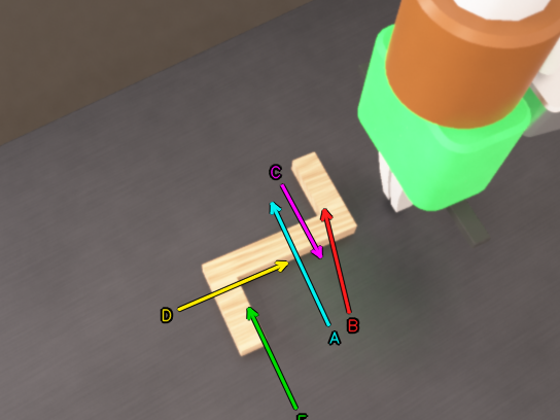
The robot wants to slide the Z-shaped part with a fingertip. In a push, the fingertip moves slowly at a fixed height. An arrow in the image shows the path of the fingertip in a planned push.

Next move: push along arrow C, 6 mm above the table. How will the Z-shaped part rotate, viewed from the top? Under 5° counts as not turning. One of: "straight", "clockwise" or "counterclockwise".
clockwise
